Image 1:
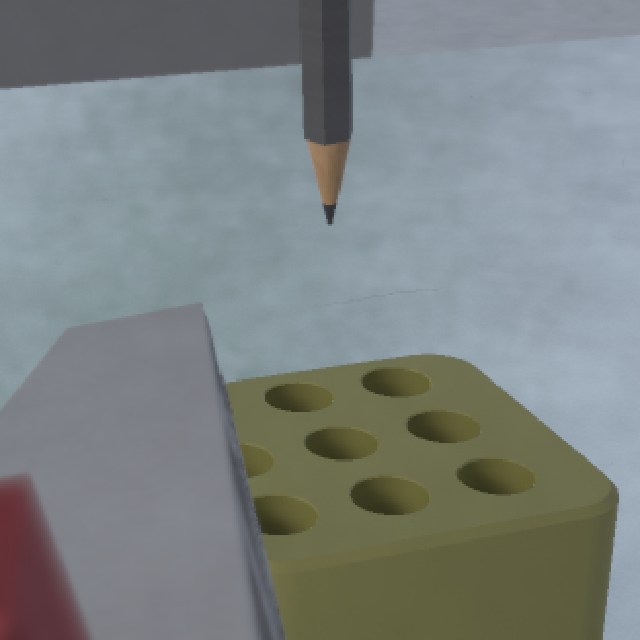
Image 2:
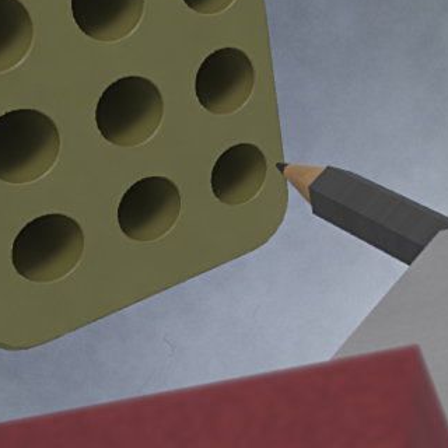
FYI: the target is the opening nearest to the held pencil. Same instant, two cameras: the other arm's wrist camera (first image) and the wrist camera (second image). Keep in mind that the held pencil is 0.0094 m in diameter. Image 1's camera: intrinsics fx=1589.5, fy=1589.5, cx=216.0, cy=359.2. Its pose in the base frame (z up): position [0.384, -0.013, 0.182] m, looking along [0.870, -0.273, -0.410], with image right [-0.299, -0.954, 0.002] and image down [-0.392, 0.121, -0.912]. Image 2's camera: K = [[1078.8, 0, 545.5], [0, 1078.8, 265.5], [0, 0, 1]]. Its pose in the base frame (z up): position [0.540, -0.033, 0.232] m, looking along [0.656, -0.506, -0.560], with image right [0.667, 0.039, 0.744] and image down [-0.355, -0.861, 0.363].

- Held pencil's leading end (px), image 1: x=330, y=223
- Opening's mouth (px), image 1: x=341, y=442
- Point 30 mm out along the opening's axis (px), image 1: x=347, y=296
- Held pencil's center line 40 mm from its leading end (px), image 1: x=325, y=9
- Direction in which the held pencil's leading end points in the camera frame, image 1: [0.06, 0.85, 0.53]
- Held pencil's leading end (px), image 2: x=278, y=165
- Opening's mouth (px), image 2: x=131, y=112
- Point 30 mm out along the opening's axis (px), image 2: x=220, y=160
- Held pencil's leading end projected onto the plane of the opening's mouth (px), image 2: x=143, y=95
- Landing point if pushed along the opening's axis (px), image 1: x=323, y=437
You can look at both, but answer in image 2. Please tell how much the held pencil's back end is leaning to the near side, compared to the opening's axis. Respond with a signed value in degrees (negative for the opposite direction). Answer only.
8.3
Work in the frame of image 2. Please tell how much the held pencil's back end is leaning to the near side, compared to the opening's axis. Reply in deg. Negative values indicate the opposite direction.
8.3
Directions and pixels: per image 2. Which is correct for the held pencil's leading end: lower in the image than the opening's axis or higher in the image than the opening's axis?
Higher
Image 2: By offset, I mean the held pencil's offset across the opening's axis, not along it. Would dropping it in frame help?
Yes
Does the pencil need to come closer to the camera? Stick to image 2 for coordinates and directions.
Yes.
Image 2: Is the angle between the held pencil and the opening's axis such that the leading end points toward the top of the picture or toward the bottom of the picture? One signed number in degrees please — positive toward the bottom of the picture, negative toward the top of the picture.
0.1
